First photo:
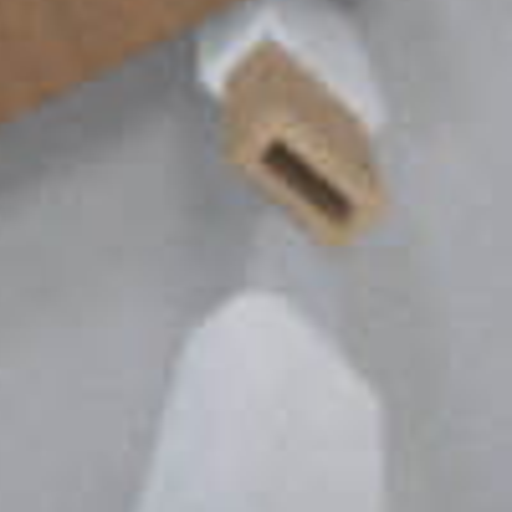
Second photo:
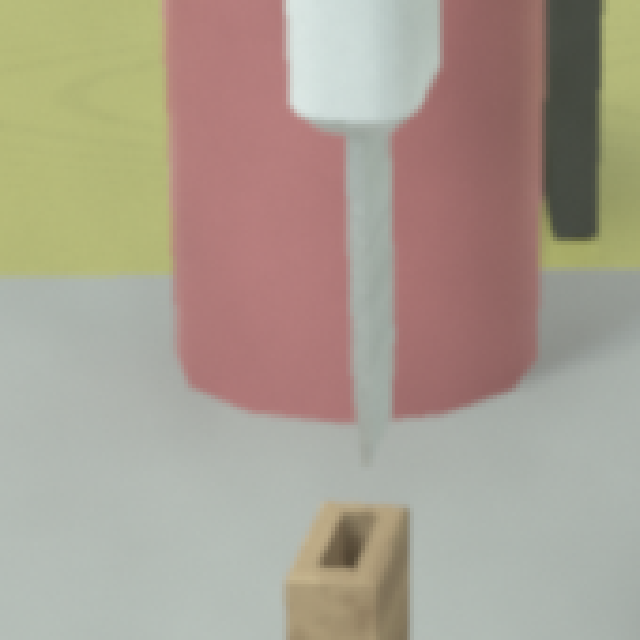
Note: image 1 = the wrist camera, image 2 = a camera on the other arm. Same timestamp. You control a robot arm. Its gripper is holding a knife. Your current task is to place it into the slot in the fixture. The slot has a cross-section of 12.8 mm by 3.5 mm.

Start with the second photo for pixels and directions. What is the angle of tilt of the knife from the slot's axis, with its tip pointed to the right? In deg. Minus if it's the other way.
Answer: 1

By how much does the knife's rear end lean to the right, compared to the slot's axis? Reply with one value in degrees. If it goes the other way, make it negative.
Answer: -1

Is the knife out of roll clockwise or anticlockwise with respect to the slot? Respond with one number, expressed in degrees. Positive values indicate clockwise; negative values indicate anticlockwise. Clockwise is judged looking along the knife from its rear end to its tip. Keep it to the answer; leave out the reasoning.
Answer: 2

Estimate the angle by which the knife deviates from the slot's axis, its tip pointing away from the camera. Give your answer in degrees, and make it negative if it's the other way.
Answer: 8

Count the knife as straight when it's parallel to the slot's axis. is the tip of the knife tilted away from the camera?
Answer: yes
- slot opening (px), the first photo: (308,184)
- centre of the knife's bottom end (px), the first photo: (299,239)
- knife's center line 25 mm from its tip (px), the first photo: (288,336)
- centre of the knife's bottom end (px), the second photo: (376,441)
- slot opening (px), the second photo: (348,539)
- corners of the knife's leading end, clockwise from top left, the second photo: (382,416), (390,417), (370,467), (361,466)
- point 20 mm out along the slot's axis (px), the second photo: (346,336)
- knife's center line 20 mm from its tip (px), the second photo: (371,244)
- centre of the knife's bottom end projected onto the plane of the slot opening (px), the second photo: (377,540)
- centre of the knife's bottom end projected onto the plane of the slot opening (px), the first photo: (294,201)

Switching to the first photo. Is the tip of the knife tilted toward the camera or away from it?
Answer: away

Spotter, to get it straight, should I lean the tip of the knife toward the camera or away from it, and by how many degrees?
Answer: Toward the camera, 6°
